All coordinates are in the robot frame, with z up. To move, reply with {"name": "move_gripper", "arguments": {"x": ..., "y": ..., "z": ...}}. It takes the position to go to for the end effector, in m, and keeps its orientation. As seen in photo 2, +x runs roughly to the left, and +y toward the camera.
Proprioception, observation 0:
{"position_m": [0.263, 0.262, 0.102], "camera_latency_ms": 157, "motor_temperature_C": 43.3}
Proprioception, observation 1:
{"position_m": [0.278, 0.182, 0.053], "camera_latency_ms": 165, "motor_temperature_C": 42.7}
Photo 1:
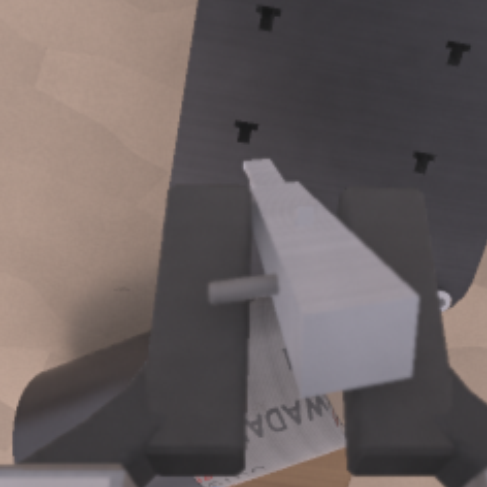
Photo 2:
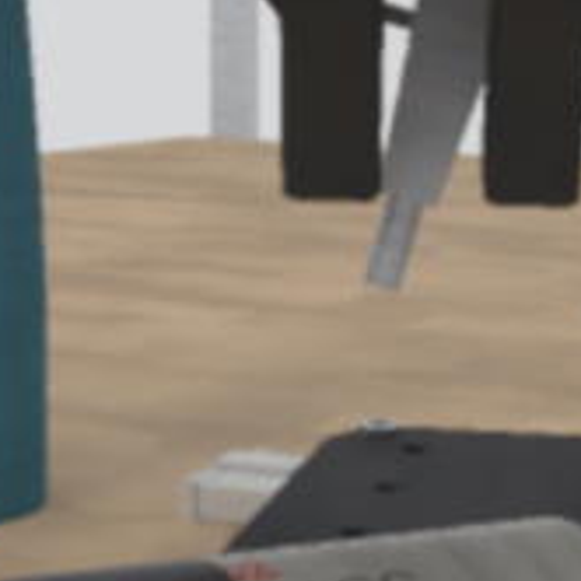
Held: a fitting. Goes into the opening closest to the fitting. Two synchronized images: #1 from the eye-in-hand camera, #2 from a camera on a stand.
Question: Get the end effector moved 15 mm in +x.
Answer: {"name": "move_gripper", "arguments": {"x": 0.293, "y": 0.182, "z": 0.053}}

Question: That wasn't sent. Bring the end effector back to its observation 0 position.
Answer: {"name": "move_gripper", "arguments": {"x": 0.263, "y": 0.262, "z": 0.102}}
